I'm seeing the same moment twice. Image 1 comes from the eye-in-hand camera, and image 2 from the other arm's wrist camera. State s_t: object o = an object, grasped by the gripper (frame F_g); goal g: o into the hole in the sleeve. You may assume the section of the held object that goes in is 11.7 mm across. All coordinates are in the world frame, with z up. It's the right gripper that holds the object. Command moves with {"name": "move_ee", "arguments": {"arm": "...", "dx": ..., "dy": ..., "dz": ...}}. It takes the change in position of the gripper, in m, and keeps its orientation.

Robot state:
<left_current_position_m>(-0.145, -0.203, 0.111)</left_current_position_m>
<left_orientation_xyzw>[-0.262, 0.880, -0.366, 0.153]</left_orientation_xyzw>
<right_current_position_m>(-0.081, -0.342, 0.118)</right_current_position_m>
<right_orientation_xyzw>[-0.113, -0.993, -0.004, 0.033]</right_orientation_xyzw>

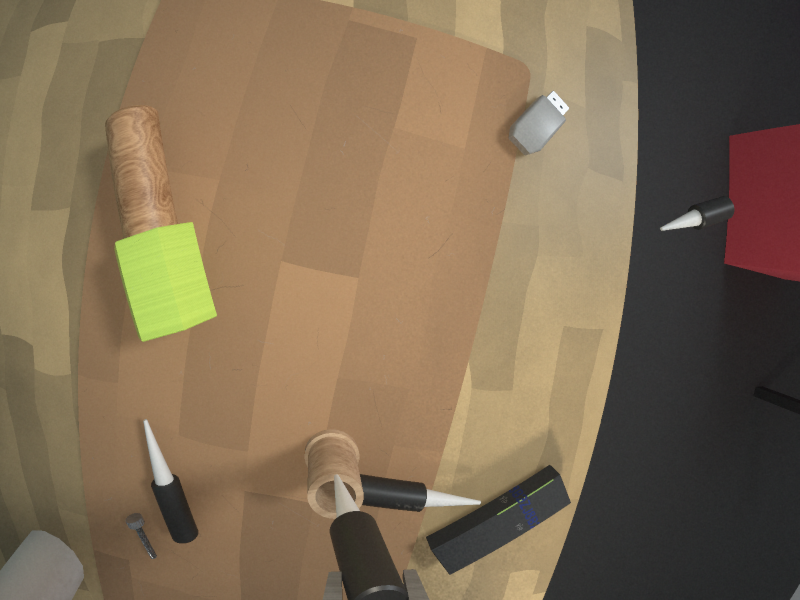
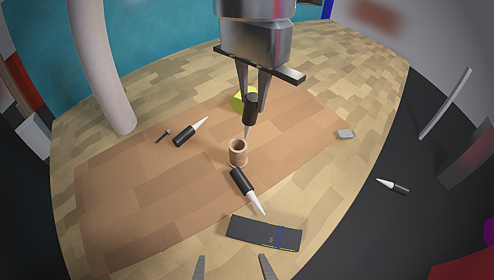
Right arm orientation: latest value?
[-0.113, -0.993, -0.004, 0.033]
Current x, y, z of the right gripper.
(-0.081, -0.342, 0.118)
